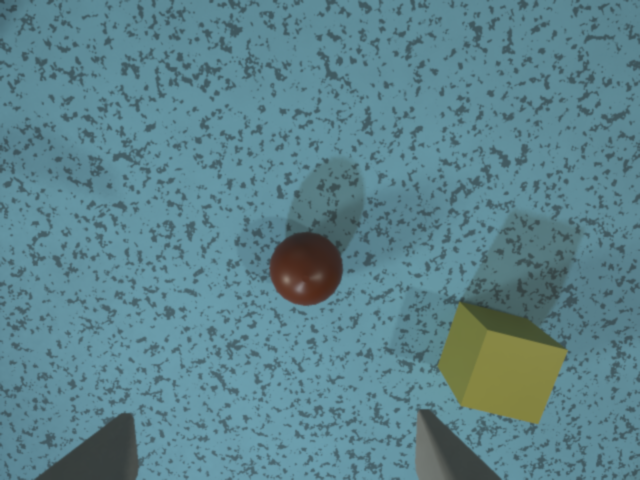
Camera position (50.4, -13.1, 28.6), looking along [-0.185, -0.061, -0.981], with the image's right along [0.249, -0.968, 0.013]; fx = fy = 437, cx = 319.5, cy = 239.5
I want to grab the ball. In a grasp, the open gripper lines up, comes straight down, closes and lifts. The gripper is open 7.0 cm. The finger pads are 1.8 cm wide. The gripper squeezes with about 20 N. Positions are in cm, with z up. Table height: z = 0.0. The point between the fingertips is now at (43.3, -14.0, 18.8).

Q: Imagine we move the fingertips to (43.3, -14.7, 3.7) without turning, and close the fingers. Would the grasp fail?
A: Yes

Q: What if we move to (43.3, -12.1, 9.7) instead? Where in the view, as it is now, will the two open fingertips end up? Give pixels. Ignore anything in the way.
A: (175, 302) and (330, 301)

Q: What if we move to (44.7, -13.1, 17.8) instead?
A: (126, 365) and (389, 362)
